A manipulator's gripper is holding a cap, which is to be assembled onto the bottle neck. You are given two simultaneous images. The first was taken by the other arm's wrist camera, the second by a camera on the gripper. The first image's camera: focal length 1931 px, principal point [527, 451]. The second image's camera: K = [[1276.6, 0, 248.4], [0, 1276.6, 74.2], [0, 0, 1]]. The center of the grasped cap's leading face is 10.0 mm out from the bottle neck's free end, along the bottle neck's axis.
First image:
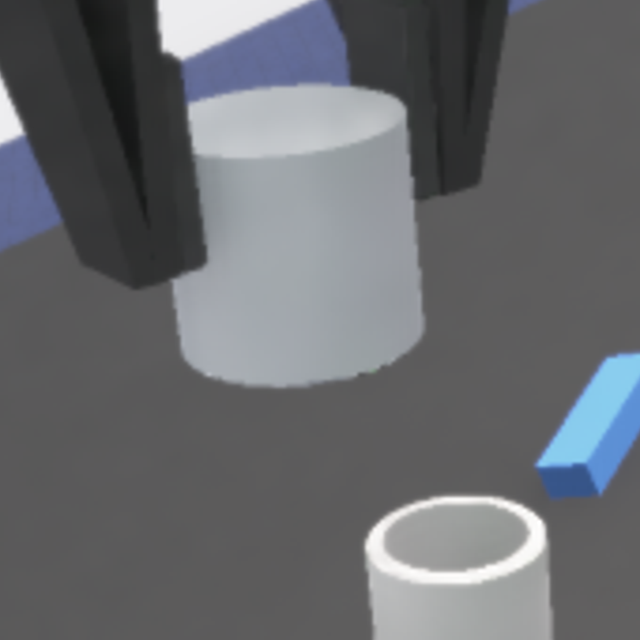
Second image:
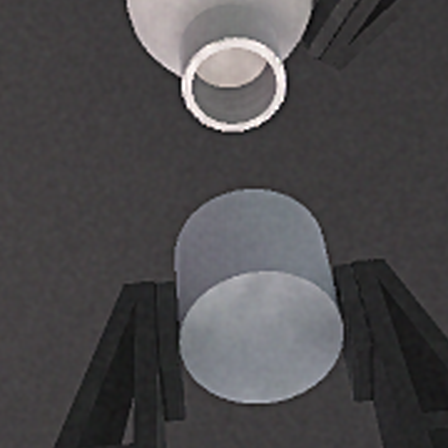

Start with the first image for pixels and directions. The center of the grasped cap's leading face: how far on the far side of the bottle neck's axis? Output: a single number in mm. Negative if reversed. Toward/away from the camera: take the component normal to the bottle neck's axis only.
14.3
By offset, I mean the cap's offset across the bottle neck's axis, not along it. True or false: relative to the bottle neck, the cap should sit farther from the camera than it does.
False
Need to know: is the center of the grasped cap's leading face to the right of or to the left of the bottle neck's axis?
Left
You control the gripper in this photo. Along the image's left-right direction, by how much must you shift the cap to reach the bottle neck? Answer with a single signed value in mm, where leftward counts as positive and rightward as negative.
-9.5 mm
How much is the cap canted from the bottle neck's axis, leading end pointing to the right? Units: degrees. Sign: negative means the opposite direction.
0
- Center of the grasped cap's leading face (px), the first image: [303, 339]
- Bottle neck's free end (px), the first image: [456, 535]
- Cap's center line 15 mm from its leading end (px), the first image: [281, 143]
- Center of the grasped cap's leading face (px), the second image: [249, 251]
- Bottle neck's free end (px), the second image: [234, 86]
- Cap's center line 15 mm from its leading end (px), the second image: [260, 329]
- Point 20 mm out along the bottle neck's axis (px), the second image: [247, 171]
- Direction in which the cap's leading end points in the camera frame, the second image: [-0.08, -0.45, 0.89]
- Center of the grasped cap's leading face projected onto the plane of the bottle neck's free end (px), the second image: [243, 206]
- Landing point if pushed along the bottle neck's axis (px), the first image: [317, 460]
